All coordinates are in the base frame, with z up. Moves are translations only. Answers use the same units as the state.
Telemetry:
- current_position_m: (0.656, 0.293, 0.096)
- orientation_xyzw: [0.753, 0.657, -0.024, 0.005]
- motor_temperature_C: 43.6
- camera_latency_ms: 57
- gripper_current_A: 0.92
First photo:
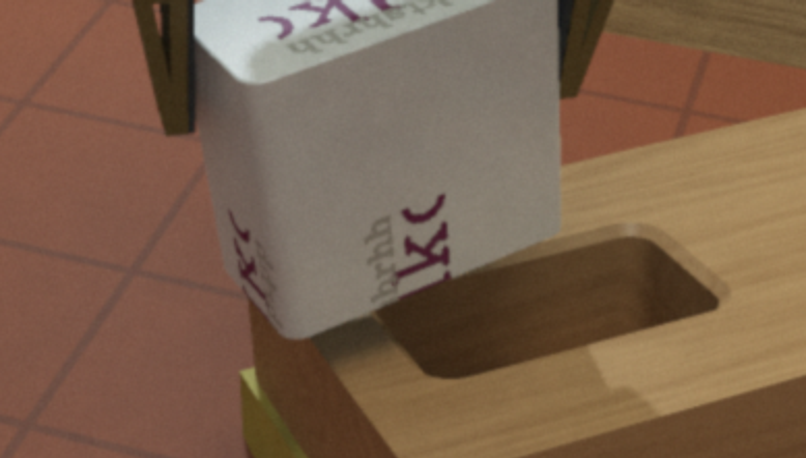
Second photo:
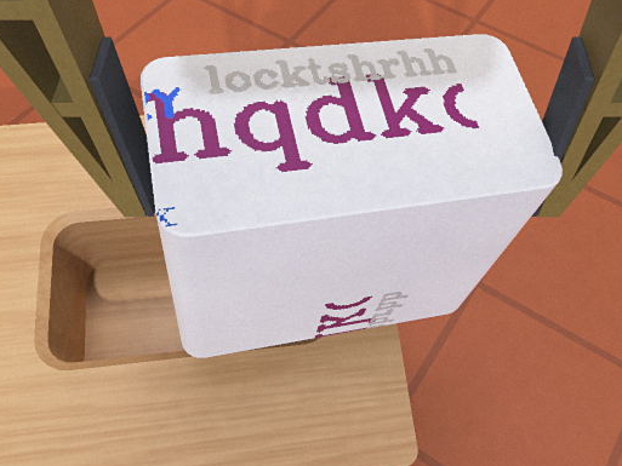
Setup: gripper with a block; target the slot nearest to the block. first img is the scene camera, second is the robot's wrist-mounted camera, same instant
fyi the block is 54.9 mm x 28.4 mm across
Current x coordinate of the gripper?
0.656 m
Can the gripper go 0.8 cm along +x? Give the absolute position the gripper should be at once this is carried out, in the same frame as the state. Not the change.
(0.664, 0.293, 0.096)
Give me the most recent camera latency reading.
57 ms
